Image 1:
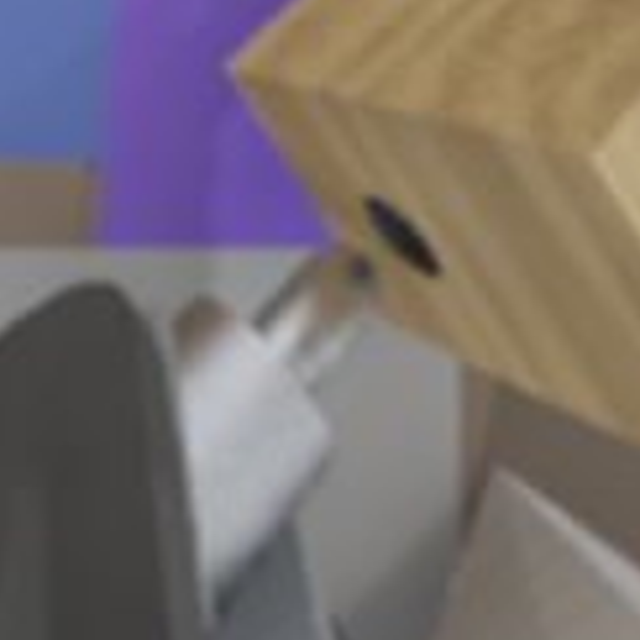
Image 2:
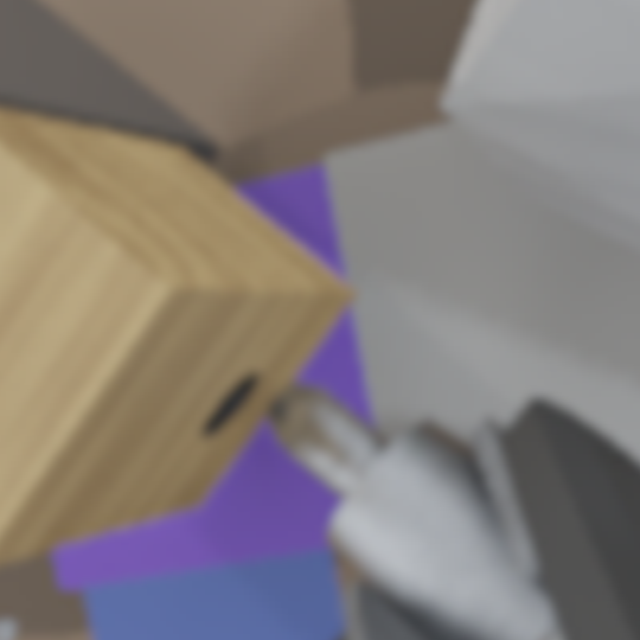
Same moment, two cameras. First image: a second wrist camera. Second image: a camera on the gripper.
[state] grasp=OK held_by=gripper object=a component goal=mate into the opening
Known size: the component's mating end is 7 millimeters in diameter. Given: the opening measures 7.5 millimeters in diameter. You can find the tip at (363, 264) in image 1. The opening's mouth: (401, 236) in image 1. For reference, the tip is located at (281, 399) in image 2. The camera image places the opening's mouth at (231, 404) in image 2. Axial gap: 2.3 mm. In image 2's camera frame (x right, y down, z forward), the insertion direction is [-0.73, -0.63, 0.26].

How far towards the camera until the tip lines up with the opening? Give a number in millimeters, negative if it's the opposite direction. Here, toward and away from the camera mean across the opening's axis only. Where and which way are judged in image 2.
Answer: 4.2
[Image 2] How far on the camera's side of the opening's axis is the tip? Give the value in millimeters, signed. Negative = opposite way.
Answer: -4.2
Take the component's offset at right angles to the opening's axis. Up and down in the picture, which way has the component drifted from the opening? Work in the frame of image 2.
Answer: Up
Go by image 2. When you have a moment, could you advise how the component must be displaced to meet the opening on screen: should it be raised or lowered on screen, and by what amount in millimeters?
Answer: Lowered, 3.5 mm
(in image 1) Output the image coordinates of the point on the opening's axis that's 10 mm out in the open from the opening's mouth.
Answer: (321, 327)
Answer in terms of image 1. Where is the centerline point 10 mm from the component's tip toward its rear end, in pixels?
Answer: (283, 353)
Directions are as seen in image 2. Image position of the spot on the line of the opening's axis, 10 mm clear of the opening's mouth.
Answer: (310, 472)
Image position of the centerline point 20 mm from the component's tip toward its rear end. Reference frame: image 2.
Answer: (441, 533)
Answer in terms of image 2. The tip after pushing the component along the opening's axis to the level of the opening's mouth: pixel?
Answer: (263, 384)
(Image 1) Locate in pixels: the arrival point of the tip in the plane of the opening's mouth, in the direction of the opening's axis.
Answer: (380, 245)
